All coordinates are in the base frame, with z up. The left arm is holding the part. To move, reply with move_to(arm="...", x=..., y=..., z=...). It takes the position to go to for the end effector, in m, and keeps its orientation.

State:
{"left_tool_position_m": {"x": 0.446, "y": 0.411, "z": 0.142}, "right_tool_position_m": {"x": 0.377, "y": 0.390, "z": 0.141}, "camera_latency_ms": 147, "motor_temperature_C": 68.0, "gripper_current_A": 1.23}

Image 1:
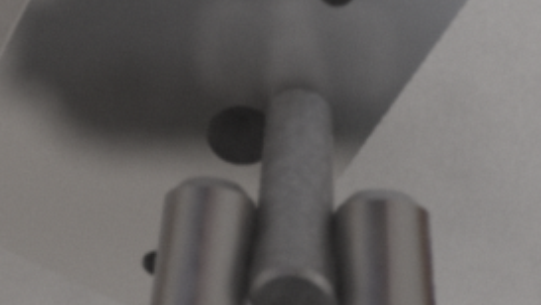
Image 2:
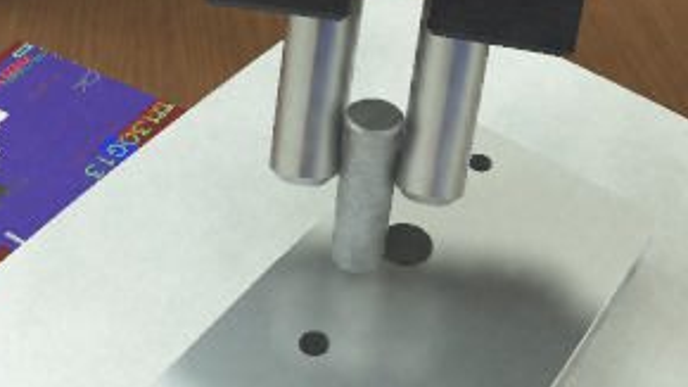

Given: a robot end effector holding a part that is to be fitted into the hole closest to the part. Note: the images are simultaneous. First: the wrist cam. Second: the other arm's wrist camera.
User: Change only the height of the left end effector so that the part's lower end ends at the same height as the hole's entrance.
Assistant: move_to(arm="left", x=0.446, y=0.411, z=0.142)
